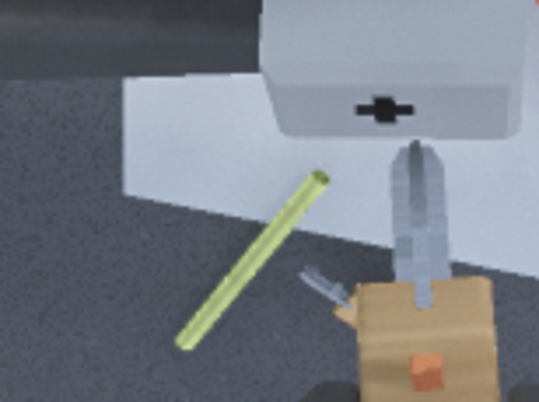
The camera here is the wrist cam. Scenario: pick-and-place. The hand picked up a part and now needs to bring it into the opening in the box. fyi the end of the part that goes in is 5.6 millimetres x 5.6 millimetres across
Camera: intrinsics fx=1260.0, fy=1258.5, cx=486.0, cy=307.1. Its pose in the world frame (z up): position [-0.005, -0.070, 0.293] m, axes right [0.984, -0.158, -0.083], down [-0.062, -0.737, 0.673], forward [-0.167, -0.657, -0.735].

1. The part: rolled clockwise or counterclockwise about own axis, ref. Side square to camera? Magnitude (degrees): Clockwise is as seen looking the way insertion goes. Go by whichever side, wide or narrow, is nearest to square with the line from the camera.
Hard to tell from this view: probably between 22 degrees clockwise and 9 degrees counterclockwise. A closer look or another angle would help.

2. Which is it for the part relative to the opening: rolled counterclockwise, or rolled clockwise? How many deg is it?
Can't tell exactly from this view: probably between 17 degrees clockwise and 14 degrees counterclockwise. I'd look again from closer, or from another side.

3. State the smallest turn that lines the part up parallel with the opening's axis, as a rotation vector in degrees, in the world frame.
[2, -4, -2]

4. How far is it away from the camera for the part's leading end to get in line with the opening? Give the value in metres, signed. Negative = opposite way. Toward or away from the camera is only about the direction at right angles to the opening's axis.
0.0029

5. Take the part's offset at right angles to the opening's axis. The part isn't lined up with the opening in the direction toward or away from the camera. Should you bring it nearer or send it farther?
Farther

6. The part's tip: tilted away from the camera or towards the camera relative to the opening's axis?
Away

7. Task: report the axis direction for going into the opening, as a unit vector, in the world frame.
[0.00, 0.48, -0.88]

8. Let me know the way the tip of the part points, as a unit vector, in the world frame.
[-0.08, 0.44, -0.89]

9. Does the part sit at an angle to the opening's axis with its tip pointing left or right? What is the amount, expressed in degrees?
Left, 4 degrees
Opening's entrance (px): [384, 109]
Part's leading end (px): [415, 147]
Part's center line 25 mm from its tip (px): [428, 370]
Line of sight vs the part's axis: 60 degrees
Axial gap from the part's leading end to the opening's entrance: 0.0059 m
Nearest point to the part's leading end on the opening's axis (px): [383, 158]
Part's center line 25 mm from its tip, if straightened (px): [411, 374]
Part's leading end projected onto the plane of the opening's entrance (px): [416, 98]
